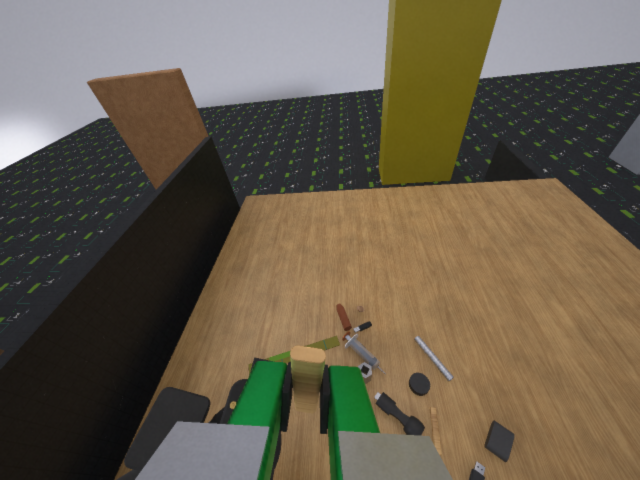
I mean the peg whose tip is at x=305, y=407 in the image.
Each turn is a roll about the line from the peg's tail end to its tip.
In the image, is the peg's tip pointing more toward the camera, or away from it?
Away

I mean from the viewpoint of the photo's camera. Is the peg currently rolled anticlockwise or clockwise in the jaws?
Clockwise
